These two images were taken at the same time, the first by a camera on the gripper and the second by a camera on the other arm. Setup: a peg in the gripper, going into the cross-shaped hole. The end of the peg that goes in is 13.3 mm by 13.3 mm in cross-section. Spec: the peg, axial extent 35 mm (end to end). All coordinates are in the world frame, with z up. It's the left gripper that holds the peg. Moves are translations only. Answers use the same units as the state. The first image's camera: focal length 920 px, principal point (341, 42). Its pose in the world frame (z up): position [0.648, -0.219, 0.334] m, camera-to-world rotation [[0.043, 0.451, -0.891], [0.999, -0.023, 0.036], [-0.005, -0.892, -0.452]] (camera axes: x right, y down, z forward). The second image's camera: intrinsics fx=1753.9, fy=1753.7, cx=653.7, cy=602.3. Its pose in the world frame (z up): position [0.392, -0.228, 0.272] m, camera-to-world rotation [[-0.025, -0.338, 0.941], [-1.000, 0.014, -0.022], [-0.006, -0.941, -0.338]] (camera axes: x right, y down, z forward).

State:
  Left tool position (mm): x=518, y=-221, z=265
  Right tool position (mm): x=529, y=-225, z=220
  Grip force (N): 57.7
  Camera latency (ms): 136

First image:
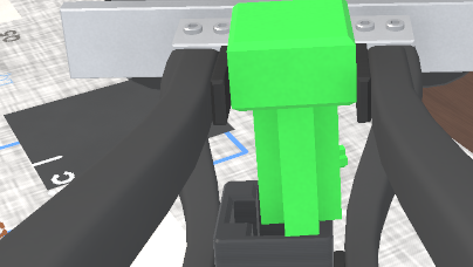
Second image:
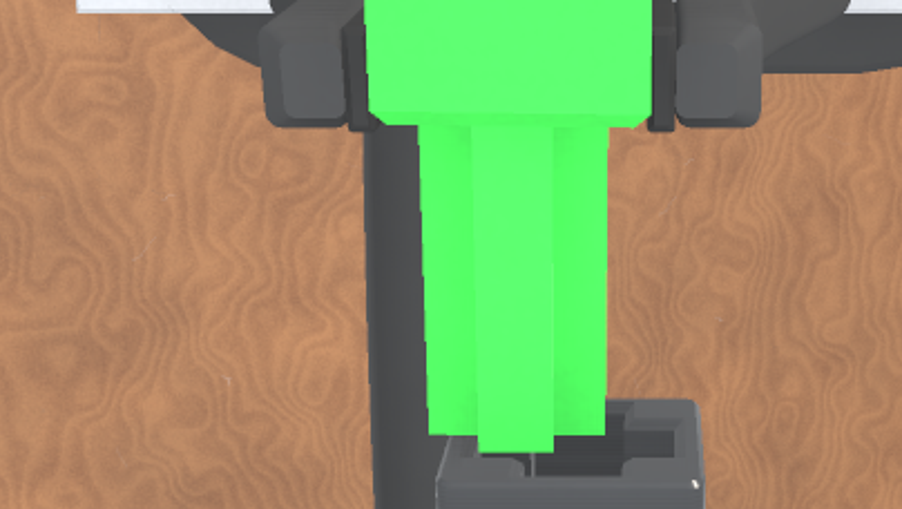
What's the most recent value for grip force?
57.7 N
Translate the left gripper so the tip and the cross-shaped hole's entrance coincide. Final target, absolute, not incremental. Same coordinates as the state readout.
x=516, y=-225, z=264
